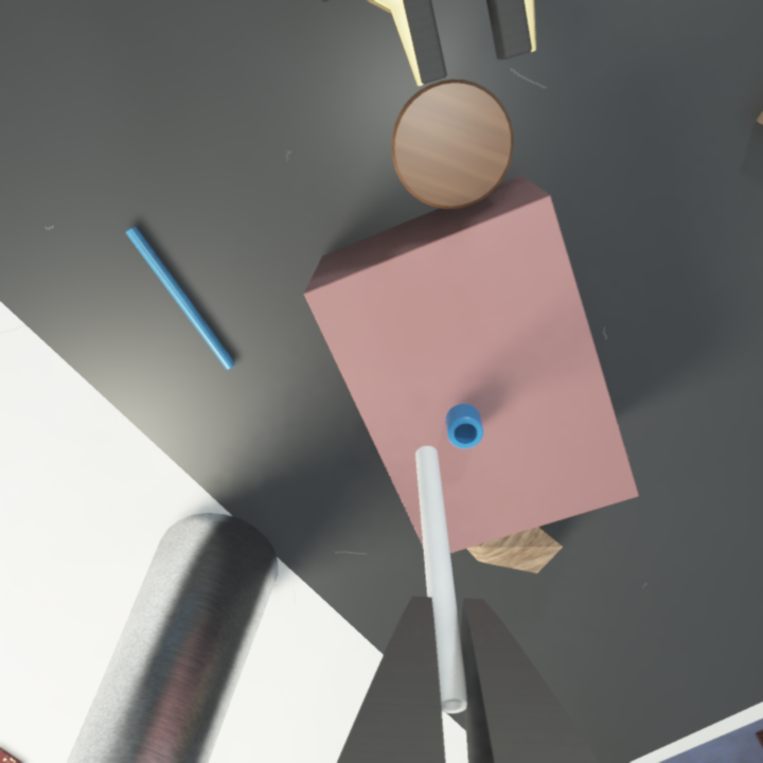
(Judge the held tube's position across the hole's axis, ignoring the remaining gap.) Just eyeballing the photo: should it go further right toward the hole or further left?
It should go further right.

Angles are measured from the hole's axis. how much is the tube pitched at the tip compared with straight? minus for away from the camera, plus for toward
+14°

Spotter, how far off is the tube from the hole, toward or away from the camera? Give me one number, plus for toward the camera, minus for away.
-1.6 mm
